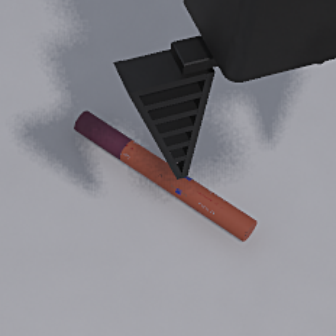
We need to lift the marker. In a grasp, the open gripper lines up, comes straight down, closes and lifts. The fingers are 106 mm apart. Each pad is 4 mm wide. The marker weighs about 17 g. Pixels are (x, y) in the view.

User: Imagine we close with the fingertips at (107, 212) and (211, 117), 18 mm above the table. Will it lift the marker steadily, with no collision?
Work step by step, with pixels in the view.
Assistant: Way in: clear.
Between the pads: nothing. They close 2 mm short of it.
Answer: No.
